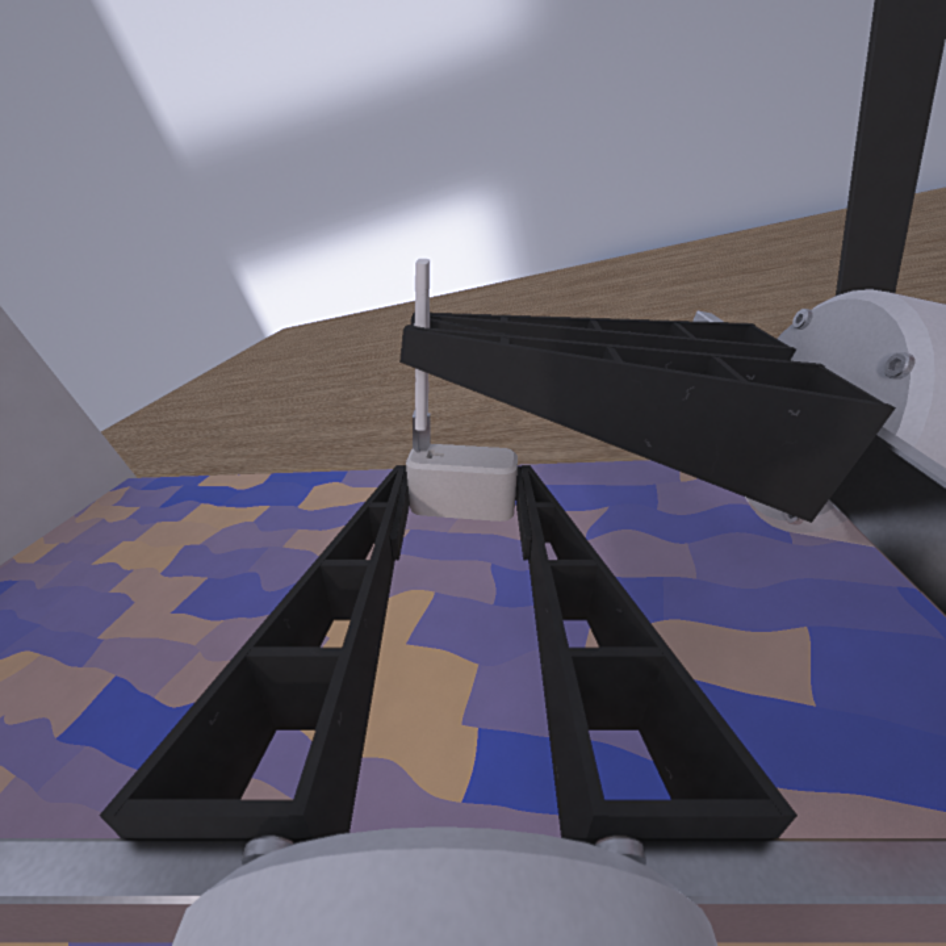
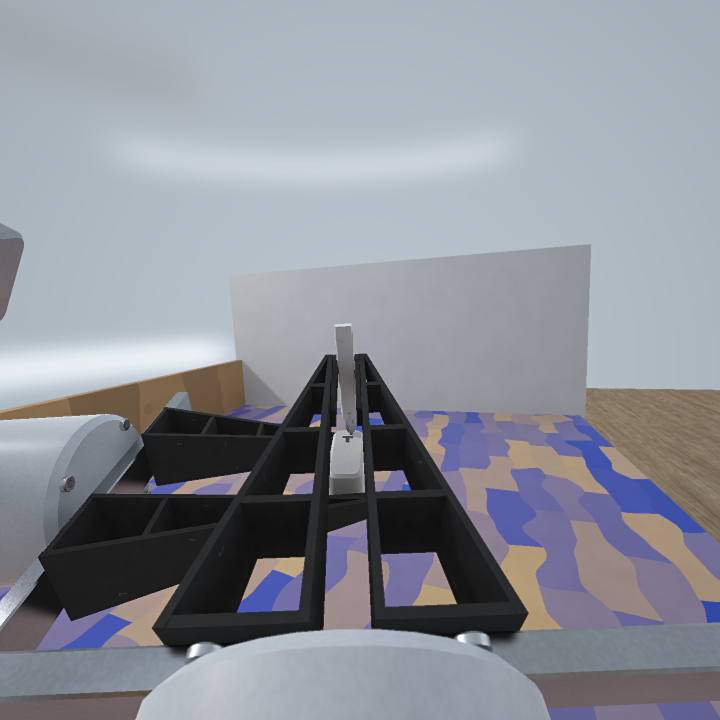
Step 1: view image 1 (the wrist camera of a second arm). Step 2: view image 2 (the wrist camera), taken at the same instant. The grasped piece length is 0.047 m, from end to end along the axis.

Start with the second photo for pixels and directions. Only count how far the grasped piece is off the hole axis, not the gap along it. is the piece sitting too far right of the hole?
yes

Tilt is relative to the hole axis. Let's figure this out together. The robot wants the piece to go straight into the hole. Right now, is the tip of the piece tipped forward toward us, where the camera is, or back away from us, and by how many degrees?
Back away from us, 4 degrees.

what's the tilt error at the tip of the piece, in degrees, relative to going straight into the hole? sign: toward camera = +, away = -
-4°

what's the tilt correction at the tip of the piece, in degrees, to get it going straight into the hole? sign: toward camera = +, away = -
+4°

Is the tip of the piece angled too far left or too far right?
Too far right

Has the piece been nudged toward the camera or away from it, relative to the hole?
Away from it
